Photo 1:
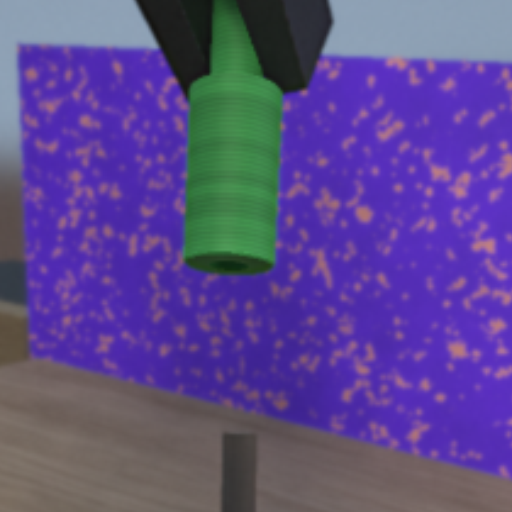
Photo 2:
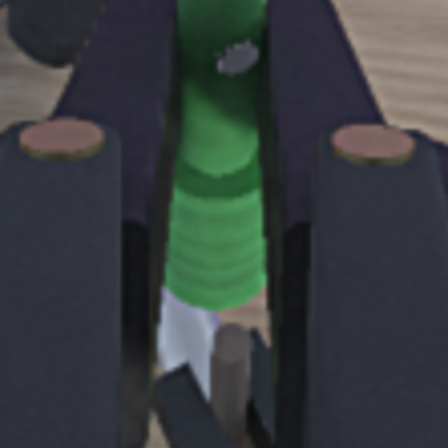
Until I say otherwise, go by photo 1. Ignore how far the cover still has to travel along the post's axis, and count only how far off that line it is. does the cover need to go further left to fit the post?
no
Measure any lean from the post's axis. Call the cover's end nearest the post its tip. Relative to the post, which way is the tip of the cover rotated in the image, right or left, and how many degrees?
Left, 2 degrees
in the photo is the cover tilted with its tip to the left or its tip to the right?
left
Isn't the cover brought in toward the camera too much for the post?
No
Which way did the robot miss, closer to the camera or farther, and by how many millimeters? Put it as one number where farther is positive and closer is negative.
+1.2 mm
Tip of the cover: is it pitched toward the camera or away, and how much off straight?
Toward, 2°
